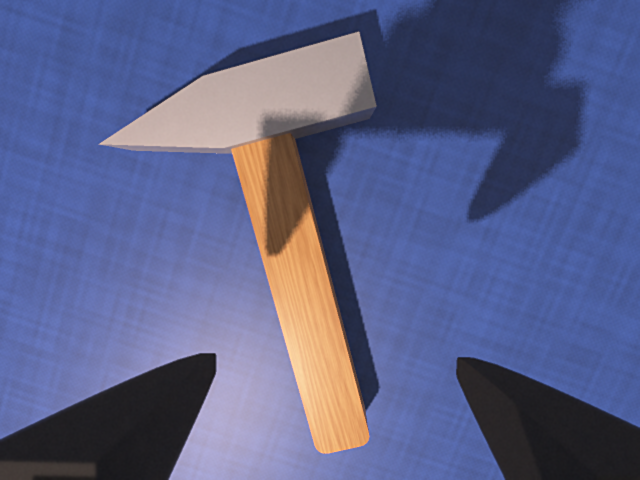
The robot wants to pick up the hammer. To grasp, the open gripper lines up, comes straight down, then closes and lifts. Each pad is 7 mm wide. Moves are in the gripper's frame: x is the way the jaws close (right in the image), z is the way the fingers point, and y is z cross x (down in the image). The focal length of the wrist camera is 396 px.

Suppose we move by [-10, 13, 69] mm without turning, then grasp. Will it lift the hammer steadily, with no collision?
No

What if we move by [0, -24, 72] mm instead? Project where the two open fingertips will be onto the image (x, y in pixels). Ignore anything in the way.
[254, 257] and [415, 259]

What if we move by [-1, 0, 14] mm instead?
[223, 346] and [442, 349]

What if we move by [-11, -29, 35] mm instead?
[212, 261] and [408, 263]

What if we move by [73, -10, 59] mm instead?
[396, 291] and [569, 293]
